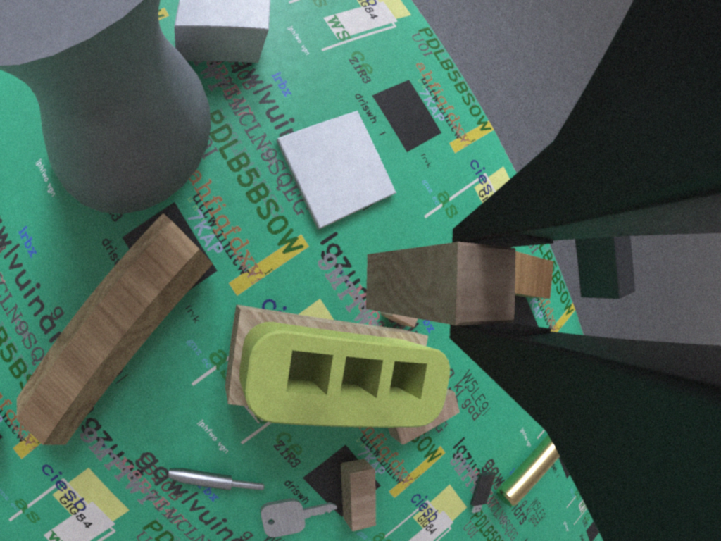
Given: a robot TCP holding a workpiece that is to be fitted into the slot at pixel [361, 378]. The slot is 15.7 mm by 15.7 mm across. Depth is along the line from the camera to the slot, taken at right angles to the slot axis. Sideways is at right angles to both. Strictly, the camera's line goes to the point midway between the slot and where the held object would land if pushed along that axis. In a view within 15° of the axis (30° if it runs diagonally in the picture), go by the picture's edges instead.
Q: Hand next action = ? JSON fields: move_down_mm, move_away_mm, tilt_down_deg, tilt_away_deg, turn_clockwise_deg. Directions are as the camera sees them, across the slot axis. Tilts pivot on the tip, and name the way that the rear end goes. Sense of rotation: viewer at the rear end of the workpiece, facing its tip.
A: {"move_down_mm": 32.2, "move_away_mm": 20.3, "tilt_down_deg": 0, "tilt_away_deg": 0, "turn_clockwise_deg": 8}
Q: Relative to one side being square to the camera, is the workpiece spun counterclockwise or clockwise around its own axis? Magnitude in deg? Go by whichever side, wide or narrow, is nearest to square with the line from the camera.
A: 0.2° clockwise
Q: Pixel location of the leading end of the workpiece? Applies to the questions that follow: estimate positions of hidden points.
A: (390, 282)
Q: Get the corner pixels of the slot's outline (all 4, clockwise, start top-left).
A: (346, 356), (383, 359), (376, 398), (339, 396)
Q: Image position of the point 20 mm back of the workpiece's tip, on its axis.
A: (429, 283)
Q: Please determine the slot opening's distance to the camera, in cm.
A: 14.9 cm
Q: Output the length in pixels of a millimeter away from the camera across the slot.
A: 2.3
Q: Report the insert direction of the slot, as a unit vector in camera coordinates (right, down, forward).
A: [-0.39, 0.01, 0.92]
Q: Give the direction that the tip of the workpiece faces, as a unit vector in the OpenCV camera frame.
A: [-0.39, 0.01, 0.92]
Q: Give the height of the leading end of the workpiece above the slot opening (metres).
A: 0.0379
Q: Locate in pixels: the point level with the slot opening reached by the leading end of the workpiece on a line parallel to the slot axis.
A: (343, 281)
